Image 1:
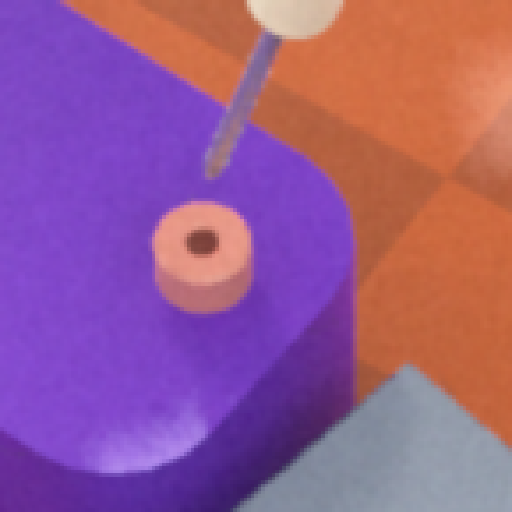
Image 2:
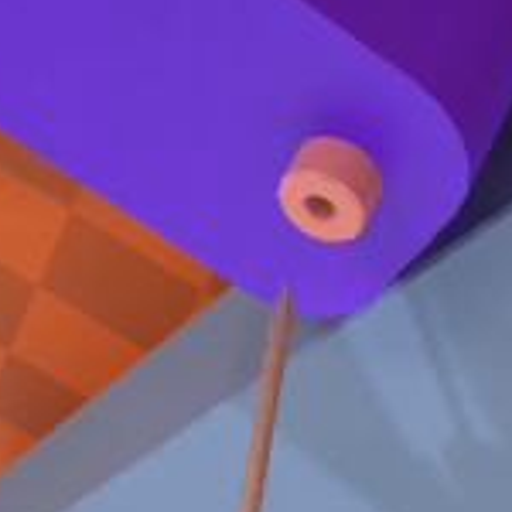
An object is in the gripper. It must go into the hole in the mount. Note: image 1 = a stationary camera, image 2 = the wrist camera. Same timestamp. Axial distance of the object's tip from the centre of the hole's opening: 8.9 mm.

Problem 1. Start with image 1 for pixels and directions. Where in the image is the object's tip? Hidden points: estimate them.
(208, 177)
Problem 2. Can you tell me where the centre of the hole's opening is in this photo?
(202, 240)
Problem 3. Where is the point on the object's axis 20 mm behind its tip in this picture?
(248, 89)
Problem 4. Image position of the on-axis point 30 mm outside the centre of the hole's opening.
(191, 25)
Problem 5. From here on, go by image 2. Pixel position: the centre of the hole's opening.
(319, 209)
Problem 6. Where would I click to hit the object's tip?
(288, 280)
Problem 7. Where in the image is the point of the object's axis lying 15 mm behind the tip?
(261, 436)
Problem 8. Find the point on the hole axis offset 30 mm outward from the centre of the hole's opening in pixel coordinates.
(181, 463)
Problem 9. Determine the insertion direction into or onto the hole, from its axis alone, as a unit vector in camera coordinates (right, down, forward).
[0.39, -0.82, 0.42]
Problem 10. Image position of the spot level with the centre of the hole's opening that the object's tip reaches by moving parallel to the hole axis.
(326, 209)
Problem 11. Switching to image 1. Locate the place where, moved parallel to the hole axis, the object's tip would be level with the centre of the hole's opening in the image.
(211, 238)
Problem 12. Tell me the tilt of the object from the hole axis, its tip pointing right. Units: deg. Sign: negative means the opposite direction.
-10
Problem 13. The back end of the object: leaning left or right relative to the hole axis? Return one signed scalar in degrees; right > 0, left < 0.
+10
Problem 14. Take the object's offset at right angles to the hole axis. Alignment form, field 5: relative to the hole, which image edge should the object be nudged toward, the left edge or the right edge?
Left edge
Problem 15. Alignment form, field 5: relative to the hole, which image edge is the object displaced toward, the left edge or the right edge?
Right edge
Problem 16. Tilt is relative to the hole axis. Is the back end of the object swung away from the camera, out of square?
No
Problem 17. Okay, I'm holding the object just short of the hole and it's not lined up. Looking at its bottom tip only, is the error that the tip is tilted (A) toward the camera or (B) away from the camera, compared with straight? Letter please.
B
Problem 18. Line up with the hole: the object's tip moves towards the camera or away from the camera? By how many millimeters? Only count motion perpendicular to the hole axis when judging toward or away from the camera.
0.1 mm towards
